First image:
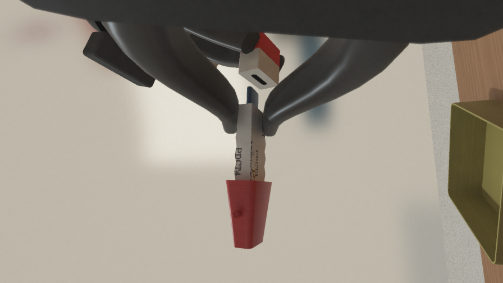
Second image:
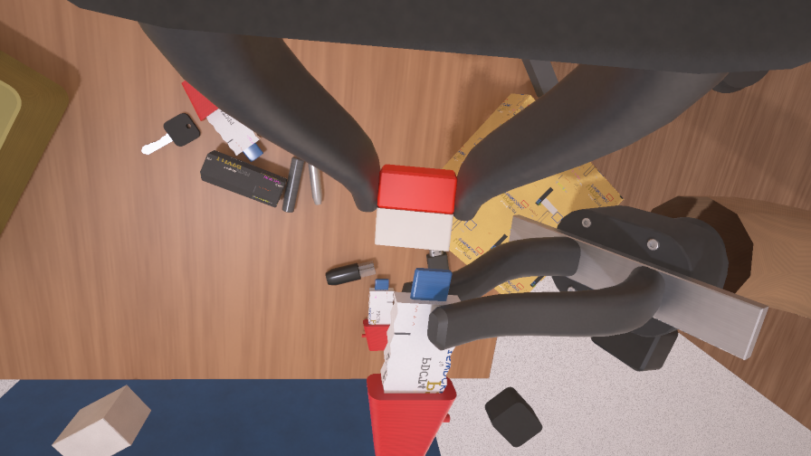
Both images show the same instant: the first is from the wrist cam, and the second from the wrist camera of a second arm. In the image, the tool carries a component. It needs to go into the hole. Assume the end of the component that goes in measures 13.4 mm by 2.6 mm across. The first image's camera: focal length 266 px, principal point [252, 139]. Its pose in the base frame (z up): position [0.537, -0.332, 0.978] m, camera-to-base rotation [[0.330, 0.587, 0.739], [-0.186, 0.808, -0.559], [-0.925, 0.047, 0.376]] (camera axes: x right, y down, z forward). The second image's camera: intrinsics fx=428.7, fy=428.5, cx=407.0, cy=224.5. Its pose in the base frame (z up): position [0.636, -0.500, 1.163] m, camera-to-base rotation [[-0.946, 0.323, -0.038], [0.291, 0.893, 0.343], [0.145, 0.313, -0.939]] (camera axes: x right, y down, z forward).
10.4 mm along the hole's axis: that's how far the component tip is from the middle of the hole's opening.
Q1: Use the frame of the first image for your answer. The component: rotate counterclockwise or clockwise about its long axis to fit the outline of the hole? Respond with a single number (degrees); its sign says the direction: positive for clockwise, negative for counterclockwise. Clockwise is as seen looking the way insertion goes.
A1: -13.4
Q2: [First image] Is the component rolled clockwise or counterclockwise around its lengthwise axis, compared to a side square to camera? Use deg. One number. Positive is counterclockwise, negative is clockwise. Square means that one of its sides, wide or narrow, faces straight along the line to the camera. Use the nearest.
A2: 20.1
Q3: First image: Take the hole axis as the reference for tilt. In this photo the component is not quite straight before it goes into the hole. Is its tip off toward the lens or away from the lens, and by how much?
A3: Toward the lens, 3.7°
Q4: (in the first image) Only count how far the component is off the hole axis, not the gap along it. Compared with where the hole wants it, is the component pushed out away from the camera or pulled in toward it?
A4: Pulled in
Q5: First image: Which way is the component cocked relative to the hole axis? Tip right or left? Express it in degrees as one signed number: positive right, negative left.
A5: -2.1
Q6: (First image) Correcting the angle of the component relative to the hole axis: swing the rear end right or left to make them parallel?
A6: left
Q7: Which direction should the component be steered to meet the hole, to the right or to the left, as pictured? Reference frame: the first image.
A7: It should be steered to the right.
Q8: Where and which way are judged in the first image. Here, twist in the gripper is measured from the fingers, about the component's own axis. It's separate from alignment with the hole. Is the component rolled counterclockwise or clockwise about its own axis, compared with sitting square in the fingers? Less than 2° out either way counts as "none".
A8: counterclockwise
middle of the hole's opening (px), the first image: [259, 79]
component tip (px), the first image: [252, 90]
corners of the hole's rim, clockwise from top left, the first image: [250, 75], [255, 74], [267, 84], [263, 84]
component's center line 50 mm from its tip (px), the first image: [250, 185]
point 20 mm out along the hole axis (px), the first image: [257, 112]
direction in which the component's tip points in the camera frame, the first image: [0.02, -0.98, 0.17]
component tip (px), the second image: [434, 270]
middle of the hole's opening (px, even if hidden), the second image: [412, 241]
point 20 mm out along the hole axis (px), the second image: [407, 295]
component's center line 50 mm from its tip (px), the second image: [410, 391]
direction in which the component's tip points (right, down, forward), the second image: [0.16, -0.95, -0.29]
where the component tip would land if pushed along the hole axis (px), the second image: [437, 241]
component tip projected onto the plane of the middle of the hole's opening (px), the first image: [254, 72]
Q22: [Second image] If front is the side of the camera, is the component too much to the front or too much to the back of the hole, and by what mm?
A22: Too much to the back, 2 mm.
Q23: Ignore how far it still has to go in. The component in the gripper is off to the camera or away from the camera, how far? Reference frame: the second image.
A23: Away from the camera, 2 mm.
